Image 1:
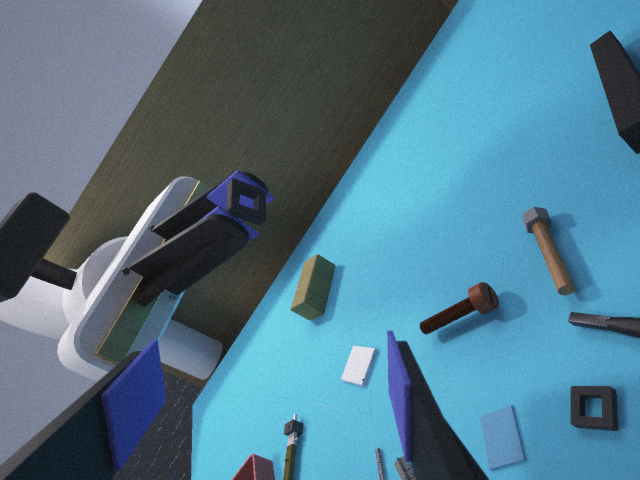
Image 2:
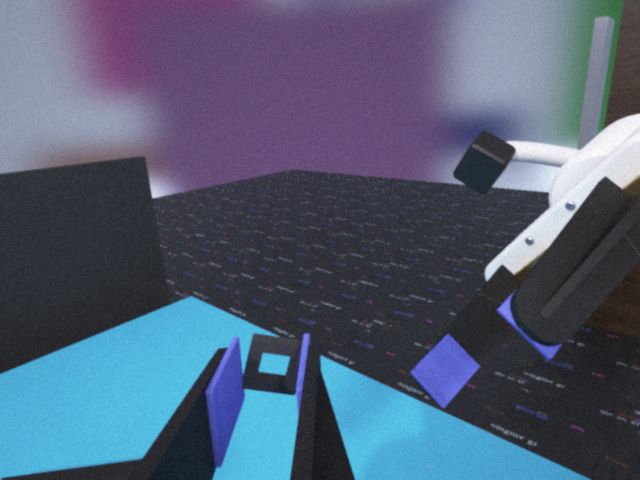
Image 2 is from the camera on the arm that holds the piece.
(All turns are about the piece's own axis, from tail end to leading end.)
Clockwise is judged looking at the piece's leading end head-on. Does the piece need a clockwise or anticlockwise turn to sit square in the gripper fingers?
Clockwise
